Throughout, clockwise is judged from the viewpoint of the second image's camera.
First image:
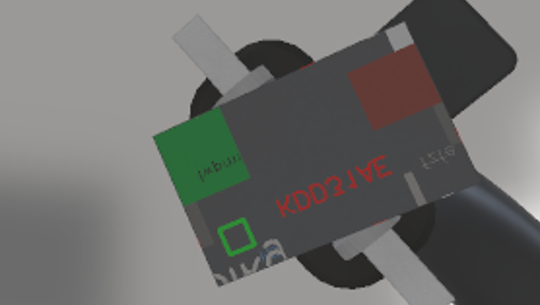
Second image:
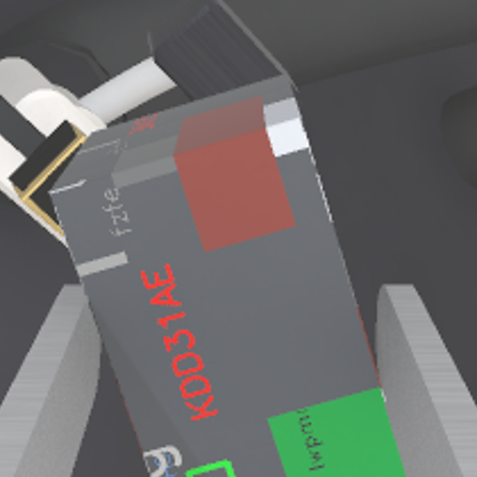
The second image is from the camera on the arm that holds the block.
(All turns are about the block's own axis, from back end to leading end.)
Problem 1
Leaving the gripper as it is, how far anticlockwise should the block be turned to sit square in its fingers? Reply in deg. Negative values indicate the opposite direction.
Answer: -17
